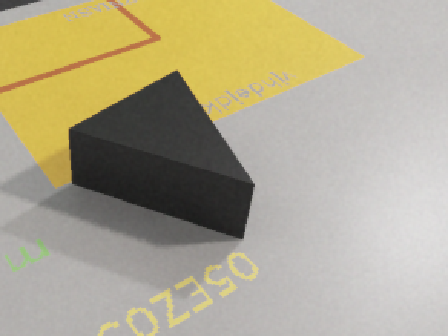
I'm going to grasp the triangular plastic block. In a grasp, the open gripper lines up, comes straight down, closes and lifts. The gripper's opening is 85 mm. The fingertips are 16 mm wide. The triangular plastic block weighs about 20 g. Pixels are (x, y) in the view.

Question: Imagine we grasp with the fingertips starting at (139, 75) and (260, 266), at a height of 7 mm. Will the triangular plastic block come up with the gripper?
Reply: Yes
